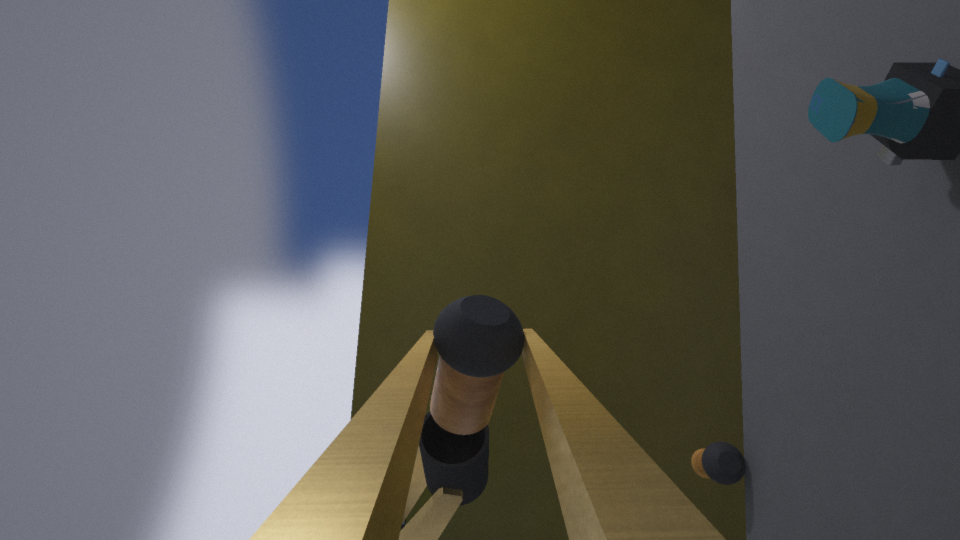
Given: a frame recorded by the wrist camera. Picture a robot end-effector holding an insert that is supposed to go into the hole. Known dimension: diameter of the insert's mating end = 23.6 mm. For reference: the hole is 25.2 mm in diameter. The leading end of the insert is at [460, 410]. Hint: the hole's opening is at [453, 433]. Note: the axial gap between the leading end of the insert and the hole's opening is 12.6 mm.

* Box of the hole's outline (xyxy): [421, 405, 485, 463]
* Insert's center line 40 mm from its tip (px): [480, 328]
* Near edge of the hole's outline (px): [455, 463]
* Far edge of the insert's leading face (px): [457, 389]
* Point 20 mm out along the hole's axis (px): [451, 405]
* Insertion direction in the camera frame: [0.00, 0.72, 0.70]
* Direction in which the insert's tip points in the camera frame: [-0.20, 0.83, 0.52]
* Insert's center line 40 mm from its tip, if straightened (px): [456, 344]
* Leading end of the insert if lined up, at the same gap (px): [452, 416]
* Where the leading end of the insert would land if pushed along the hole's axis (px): [461, 427]
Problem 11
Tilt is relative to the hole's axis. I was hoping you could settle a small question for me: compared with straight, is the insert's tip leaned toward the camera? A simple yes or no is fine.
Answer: Yes
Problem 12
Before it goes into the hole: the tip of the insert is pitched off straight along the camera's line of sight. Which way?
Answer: Toward the lens
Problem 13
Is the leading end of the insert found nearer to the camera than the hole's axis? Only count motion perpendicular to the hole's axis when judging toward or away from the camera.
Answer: No
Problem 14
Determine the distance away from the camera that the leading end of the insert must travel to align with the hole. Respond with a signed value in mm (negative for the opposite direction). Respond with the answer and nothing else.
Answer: -2.1
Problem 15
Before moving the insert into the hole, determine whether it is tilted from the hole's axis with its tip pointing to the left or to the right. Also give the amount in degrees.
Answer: Left, 12 degrees
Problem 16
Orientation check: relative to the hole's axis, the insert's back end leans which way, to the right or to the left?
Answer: Right
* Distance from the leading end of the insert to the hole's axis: 3.8 mm
